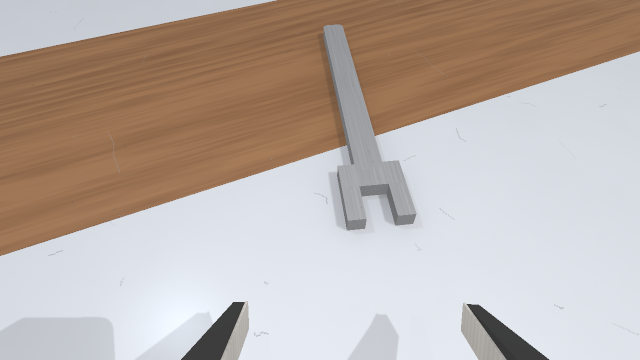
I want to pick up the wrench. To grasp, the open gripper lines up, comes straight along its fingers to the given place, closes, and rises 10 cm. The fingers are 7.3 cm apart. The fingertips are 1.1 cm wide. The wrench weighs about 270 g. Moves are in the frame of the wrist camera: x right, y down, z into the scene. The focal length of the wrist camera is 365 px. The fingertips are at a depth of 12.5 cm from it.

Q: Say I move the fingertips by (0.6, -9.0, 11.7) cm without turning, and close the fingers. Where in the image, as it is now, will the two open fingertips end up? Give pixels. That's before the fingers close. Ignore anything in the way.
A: (292, 115) and (402, 115)

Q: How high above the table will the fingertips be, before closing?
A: 0.6 cm

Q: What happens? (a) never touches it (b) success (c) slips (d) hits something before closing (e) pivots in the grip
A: b

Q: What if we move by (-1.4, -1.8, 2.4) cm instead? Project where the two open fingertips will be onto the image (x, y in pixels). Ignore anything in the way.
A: (225, 248) and (403, 249)

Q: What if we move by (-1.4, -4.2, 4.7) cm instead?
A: (238, 188) and (392, 189)

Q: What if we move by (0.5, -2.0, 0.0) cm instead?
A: (263, 256) and (476, 257)

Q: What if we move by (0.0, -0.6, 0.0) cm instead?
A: (248, 296) and (461, 298)

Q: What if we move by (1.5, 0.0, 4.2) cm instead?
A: (299, 280) and (458, 282)

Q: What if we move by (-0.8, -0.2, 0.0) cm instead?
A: (225, 307) and (438, 309)
